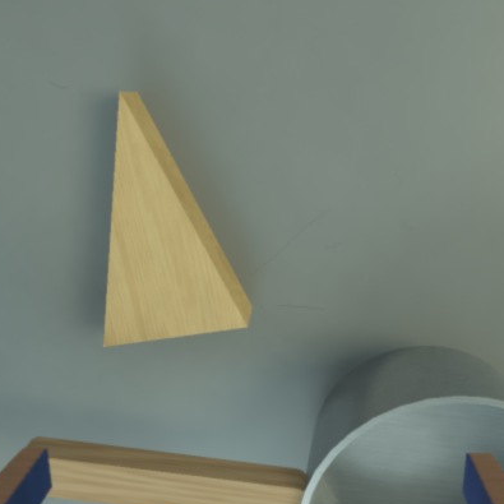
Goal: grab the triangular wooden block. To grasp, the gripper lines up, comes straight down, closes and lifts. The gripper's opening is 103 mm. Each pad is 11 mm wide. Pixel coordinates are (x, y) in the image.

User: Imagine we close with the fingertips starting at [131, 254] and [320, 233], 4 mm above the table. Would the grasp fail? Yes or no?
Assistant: Yes
